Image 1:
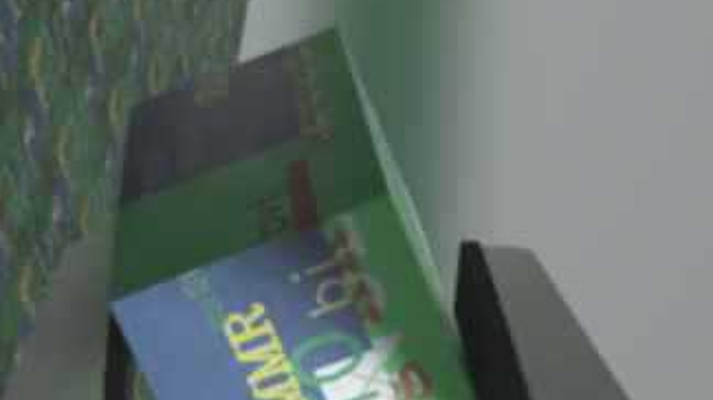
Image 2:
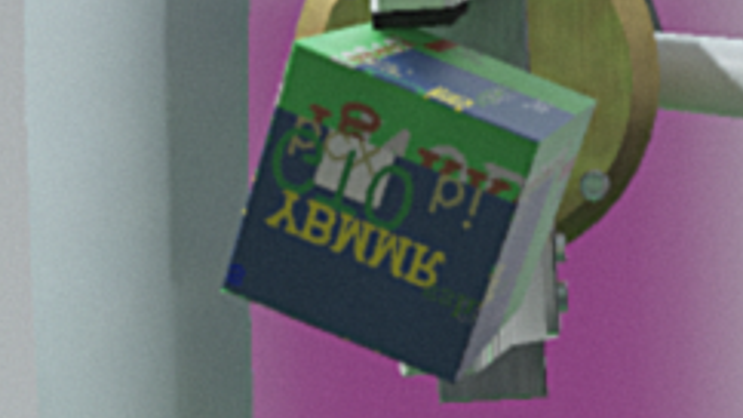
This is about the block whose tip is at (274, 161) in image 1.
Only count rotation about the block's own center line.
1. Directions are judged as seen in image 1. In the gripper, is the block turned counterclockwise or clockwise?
counterclockwise
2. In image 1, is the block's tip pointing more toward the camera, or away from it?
away
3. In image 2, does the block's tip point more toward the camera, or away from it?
toward
